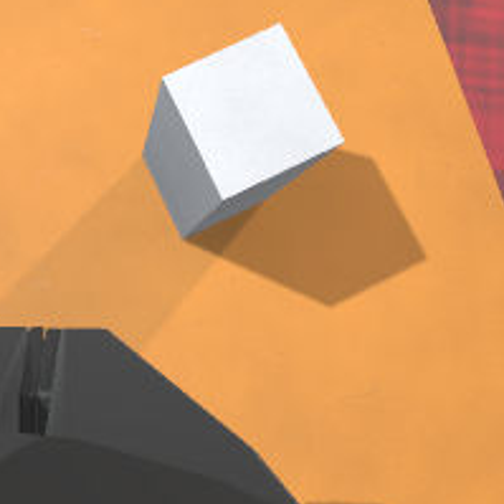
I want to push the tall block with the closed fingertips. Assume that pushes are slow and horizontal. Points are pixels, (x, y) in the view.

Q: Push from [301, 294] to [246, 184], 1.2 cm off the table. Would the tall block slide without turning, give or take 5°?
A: No
